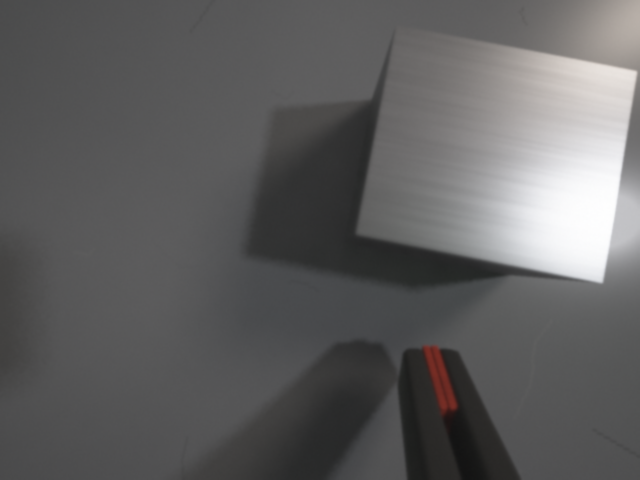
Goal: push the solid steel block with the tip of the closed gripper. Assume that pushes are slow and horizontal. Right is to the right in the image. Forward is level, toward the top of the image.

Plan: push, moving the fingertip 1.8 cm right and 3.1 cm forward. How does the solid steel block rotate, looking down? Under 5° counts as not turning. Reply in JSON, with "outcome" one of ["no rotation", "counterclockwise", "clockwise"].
{"outcome": "counterclockwise"}

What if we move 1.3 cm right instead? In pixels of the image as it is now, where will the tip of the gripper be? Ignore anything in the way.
(488, 364)

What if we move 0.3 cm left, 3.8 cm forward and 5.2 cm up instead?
(531, 88)

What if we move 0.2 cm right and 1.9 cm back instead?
(438, 458)
